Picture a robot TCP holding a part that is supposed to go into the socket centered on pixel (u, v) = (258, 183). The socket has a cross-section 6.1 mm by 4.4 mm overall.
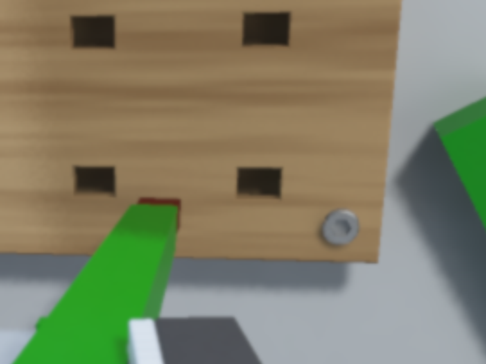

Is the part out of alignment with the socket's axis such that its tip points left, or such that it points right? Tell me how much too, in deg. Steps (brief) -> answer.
Tip at (160, 211)
50 mm back along its center line: (97, 350)
If it were straight, that would be at (107, 334)
The difference has a component of 9.6 px left
At about 9.64 px/mm, that's 9.6 / 9.64 = 1.0 mm
Its tail end leans asin(1.0 / 50) = 1° that way, so its tip points right
Answer: 1° right

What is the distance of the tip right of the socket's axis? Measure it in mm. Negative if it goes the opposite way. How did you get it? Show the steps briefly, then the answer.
Tip at (160, 211), socket at (258, 183)
Gap along the axis ≈ 3.2 mm
Pushed straight in, it lands at (162, 205)
Its miss has a component of 93.8 px left
Scale that way ≈ 7.13 px/mm
Offset = 93.8 / 7.13 = 13.2 mm
Answer: -13.2

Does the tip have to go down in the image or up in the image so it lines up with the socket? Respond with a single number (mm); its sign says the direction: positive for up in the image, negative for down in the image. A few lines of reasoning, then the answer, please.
Tip at (160, 211), socket at (258, 183)
Gap along the axis ≈ 3.2 mm
Pushed straight in, it lands at (162, 205)
Its miss has a component of 26.7 px down in the image
Scale that way ≈ 6.98 px/mm
Offset = 26.7 / 6.98 = 3.8 mm
Answer: +3.8

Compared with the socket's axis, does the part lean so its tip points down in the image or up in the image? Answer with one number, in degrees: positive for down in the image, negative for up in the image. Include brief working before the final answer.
Tip at (160, 211)
50 mm back along its center line: (97, 350)
If it were straight, that would be at (107, 334)
The difference has a component of 17.1 px down in the image
At about 9.06 px/mm, that's 17.1 / 9.06 = 1.9 mm
Its tail end leans asin(1.9 / 50) = 2° that way, so its tip points up in the image
Answer: -2

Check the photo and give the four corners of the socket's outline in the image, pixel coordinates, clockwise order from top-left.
(236, 168), (281, 168), (279, 199), (235, 198)

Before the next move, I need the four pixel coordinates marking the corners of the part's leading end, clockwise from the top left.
(140, 196), (181, 198), (180, 225), (139, 224)

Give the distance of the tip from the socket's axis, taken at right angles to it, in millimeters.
13.7
